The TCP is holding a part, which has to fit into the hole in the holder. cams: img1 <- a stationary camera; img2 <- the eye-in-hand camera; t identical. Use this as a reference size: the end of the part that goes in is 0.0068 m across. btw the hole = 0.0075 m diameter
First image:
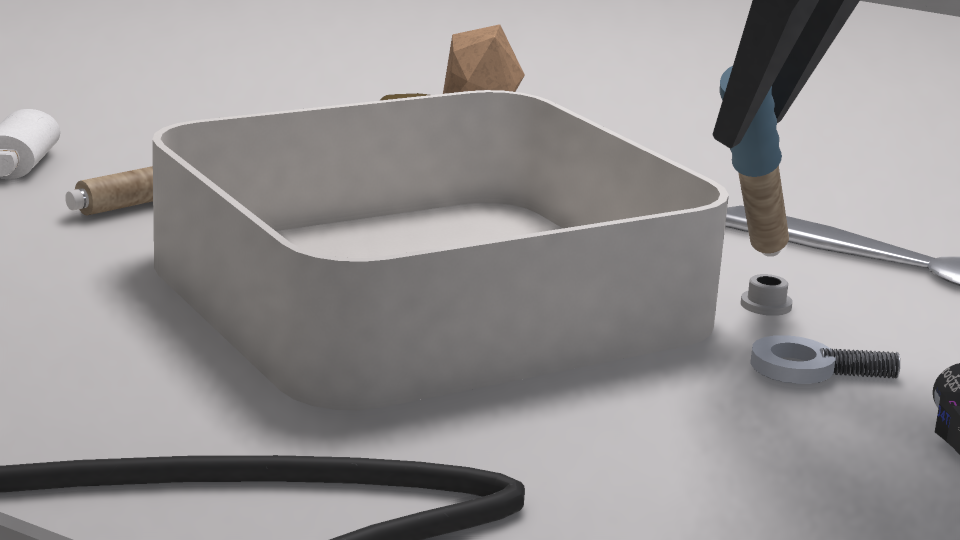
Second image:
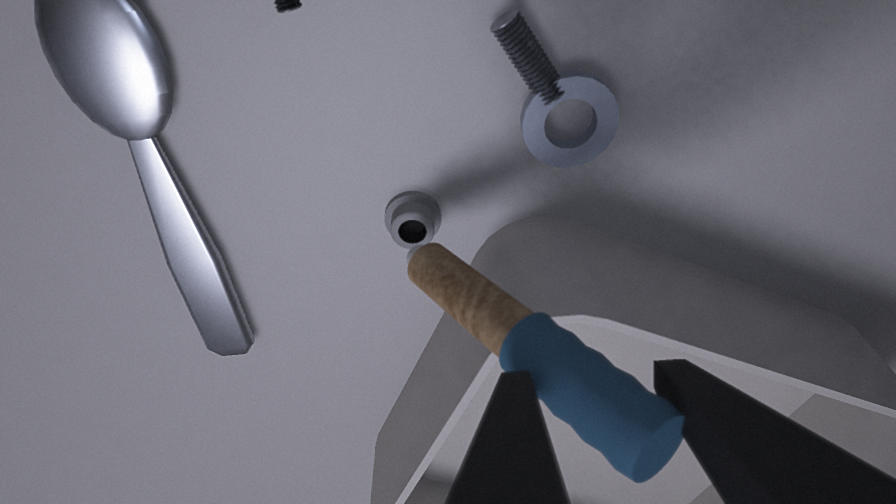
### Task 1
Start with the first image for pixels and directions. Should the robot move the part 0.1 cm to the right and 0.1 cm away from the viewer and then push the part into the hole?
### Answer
Not yet. Tilt the part's tail end 10° to the right and 32° away from the viewer, pivoting on its tip. Then make that move, and push it straight in.
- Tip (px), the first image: (771, 248)
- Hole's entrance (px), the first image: (769, 280)
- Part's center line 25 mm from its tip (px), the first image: (763, 197)
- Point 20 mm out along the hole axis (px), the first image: (776, 221)
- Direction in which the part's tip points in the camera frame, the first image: [0.23, 0.62, 0.75]
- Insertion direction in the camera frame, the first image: [-0.05, 0.93, 0.36]
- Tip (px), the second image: (417, 255)
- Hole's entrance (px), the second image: (412, 231)
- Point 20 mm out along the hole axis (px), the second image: (410, 276)
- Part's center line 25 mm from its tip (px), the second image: (474, 301)
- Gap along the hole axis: 1.1 cm
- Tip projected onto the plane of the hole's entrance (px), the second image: (417, 231)
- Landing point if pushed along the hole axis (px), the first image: (767, 281)
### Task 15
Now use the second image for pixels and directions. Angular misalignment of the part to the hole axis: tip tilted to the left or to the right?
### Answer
Left
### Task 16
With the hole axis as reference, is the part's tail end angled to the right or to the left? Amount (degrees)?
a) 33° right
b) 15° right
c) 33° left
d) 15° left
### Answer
a
